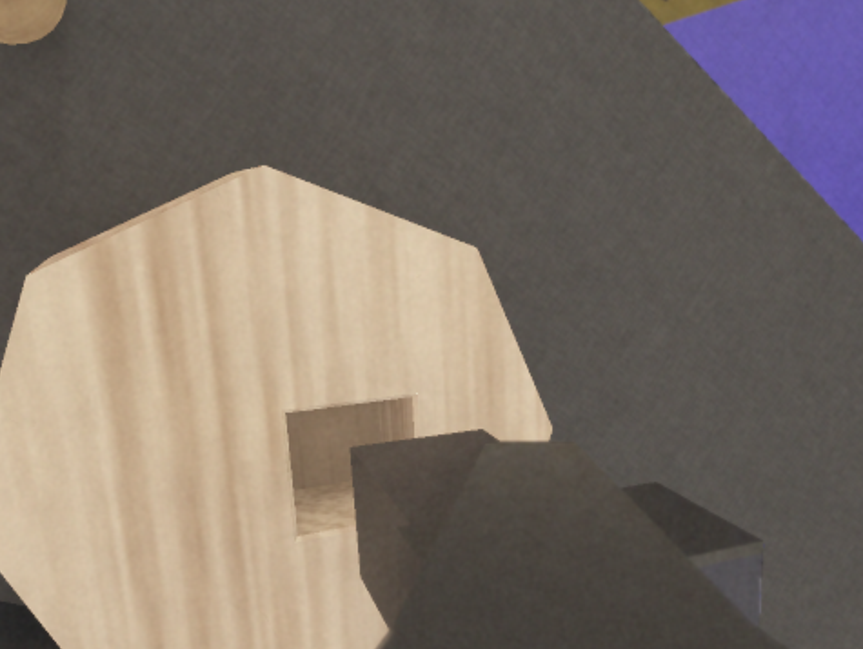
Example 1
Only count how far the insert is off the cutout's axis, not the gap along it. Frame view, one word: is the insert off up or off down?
down
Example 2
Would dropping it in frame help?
No
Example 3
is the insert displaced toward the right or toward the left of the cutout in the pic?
toward the right
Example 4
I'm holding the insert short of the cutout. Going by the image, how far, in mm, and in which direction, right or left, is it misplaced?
8 mm, right
